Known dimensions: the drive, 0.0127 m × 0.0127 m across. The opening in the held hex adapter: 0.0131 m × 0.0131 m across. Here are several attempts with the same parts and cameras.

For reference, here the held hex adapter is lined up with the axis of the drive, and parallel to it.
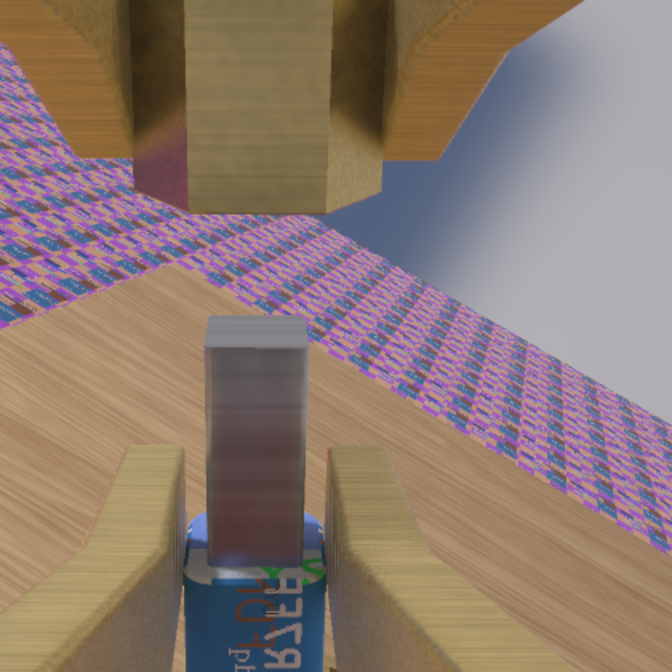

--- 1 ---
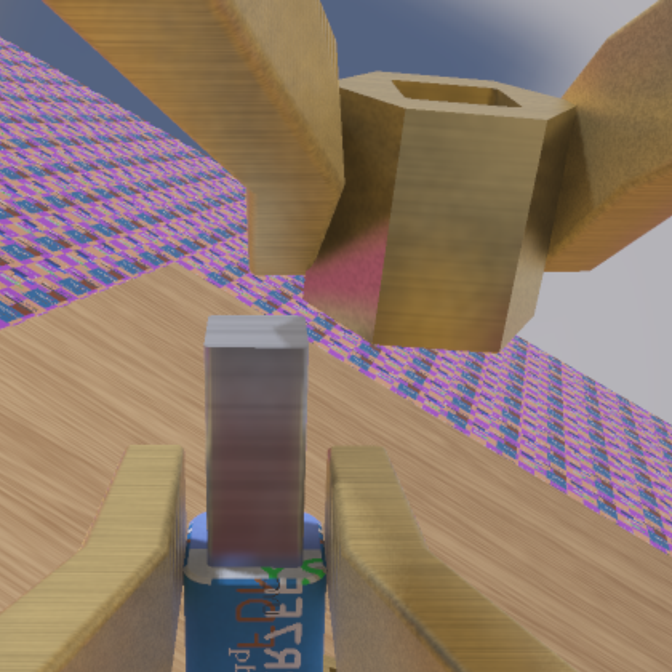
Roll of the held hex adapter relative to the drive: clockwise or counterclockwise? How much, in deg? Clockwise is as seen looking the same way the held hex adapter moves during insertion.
0.6° counterclockwise
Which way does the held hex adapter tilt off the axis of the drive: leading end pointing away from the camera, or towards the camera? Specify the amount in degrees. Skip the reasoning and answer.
3.6° away
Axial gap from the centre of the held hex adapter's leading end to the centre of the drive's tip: 2.6 mm

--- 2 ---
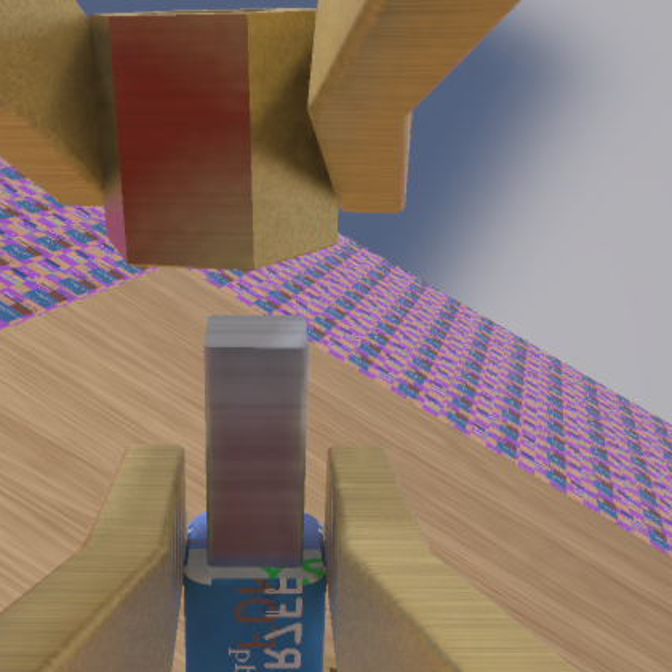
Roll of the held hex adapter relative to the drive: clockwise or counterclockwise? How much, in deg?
12.7° clockwise
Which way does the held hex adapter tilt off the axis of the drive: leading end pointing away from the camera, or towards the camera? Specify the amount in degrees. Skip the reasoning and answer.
0.0°
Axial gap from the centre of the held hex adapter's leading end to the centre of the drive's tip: 10.9 mm

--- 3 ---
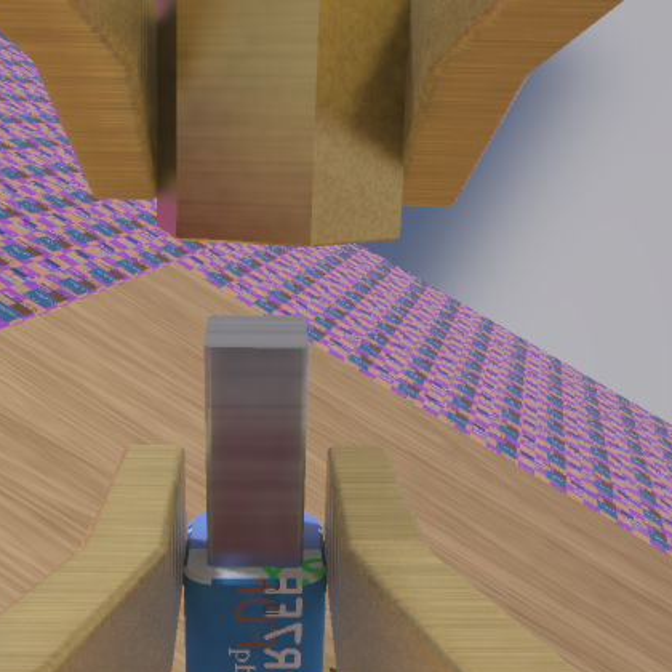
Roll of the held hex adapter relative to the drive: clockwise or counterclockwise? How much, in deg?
16.2° clockwise
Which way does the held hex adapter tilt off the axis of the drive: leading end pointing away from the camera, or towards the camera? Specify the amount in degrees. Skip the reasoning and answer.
7.9° towards
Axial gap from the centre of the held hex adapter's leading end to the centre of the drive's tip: 13.2 mm

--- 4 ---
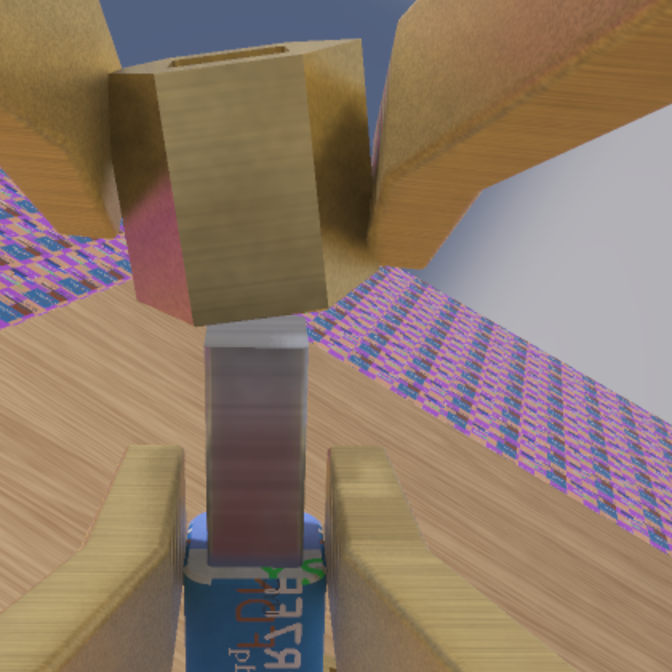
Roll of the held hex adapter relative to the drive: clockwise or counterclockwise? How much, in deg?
1.5° counterclockwise
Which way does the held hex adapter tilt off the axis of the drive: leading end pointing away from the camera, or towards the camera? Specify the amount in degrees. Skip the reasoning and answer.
0.1° away
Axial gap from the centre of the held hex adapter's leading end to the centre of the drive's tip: 6.6 mm

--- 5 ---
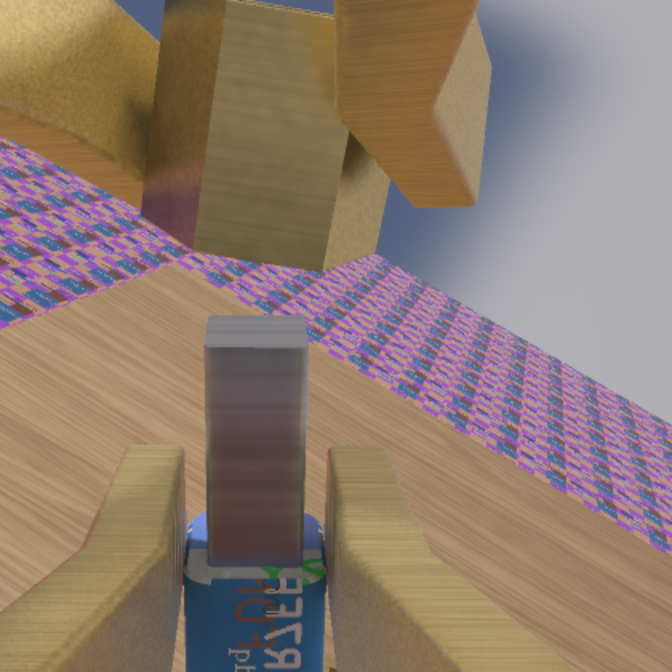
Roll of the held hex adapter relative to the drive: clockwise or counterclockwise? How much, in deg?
0.4° clockwise
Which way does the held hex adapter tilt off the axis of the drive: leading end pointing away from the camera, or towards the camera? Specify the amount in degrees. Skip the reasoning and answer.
0.3° away
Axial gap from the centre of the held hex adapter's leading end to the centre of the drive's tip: 11.4 mm

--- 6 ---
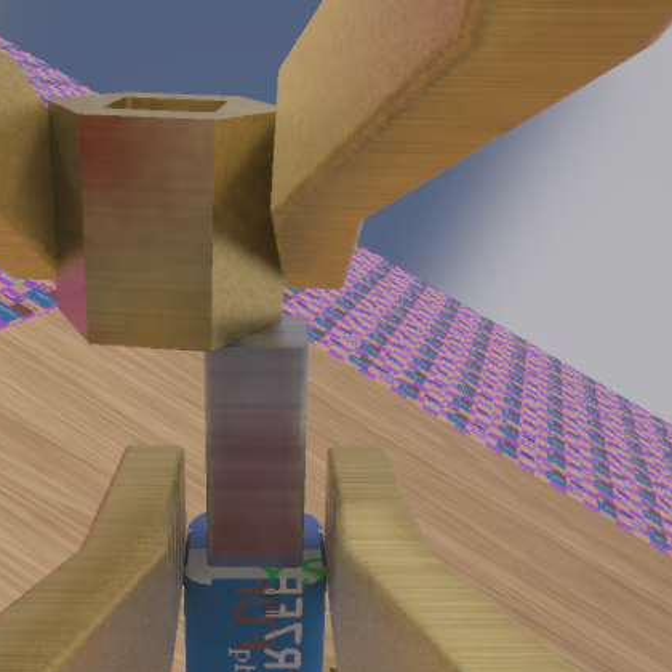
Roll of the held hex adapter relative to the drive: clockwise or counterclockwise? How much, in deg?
5.4° clockwise
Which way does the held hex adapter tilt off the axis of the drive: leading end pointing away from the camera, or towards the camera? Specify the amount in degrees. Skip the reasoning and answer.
0.1° away
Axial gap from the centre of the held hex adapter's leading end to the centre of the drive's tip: 0.5 mm
